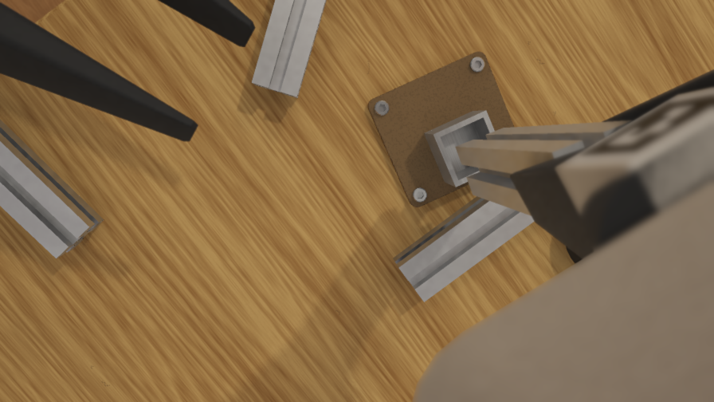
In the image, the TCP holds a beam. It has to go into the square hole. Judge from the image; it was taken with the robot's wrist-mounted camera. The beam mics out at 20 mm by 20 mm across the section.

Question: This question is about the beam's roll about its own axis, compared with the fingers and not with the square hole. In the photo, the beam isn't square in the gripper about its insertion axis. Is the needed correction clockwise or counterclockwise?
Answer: Counterclockwise
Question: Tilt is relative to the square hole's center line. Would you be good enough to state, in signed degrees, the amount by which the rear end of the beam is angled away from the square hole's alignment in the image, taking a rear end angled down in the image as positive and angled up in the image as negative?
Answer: -1.7°
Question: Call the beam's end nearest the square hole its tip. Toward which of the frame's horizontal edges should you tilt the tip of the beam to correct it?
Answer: Toward the top edge
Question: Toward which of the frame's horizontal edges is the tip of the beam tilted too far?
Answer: Toward the bottom edge
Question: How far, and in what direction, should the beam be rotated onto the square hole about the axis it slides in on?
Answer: 3.1 degrees counterclockwise
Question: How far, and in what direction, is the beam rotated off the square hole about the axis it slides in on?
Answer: 3.1 degrees clockwise
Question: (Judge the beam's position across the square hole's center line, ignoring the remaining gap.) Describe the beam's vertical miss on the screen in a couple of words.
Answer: Too far down
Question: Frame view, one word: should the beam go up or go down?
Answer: up
